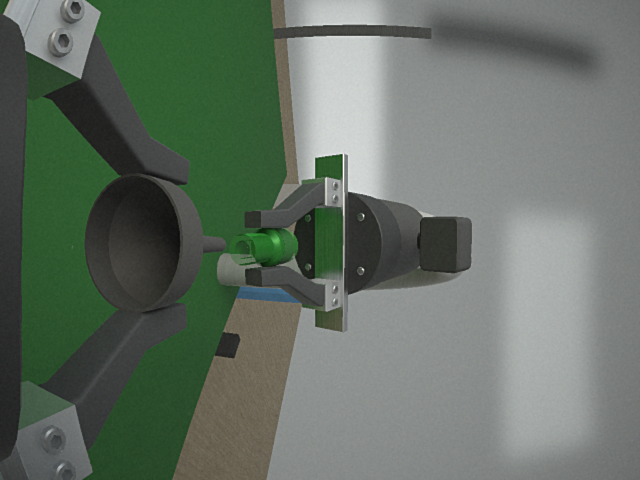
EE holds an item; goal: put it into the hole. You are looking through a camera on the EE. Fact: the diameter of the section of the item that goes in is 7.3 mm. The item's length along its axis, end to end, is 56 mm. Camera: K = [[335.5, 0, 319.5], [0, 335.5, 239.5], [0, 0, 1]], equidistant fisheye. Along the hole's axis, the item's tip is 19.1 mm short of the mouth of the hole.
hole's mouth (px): (242, 249)
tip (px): (219, 244)
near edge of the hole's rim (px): (249, 249)
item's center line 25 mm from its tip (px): (187, 244)
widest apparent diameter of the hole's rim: 18 px
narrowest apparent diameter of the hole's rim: 15 px
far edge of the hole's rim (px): (234, 250)
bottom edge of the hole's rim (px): (242, 259)
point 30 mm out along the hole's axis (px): (199, 254)
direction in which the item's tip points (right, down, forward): [0.18, 0.02, 0.98]
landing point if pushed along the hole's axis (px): (244, 242)

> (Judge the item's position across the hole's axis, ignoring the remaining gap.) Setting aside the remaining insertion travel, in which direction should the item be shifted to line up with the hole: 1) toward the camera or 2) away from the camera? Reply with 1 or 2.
2

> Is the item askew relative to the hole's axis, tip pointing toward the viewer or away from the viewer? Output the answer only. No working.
away

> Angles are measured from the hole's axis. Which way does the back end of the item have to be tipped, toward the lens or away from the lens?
Away from the lens
